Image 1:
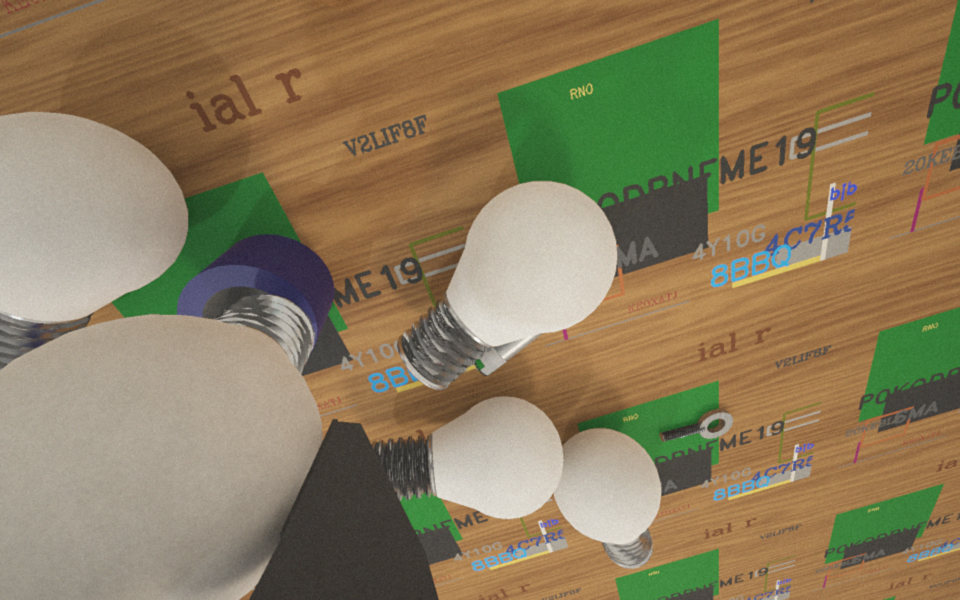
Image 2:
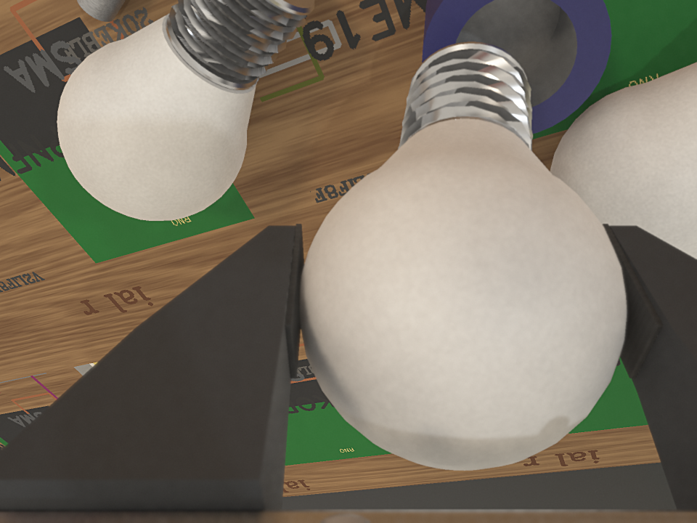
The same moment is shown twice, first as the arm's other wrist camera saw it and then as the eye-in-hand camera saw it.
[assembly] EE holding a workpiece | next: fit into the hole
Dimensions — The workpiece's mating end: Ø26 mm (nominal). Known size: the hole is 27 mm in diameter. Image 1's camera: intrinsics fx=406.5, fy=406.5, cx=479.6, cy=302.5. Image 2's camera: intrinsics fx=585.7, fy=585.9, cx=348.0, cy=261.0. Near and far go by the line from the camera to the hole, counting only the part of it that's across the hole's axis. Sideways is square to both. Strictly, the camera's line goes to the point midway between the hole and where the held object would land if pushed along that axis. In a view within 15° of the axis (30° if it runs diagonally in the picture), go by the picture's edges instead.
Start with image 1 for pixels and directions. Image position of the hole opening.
(249, 324)
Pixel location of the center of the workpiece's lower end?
(269, 334)
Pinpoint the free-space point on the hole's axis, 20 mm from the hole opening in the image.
(221, 362)
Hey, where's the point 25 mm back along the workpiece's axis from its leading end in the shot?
(236, 374)
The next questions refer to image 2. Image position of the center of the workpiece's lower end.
(468, 93)
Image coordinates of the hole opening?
(513, 56)
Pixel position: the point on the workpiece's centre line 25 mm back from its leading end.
(463, 171)
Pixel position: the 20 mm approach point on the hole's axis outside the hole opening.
(522, 96)
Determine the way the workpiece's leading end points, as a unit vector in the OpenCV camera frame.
[0.16, -0.77, 0.61]
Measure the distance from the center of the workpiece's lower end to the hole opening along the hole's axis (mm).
11.2 mm
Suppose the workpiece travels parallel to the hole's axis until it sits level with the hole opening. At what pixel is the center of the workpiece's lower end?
(466, 71)
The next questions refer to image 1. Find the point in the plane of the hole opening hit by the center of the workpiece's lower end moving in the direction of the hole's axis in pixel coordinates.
(281, 315)
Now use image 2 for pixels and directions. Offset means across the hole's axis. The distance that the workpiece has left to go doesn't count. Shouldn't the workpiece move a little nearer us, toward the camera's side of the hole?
Yes
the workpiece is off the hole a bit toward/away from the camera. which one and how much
away, 1.0 mm
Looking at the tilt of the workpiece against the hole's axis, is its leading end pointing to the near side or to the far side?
Near side
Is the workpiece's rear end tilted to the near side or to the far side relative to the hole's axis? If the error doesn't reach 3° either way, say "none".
Far side
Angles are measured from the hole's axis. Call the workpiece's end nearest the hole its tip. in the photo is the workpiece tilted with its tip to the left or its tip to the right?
right
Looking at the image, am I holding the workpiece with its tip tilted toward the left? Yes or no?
No
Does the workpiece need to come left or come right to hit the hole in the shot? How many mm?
Right, 10.6 mm
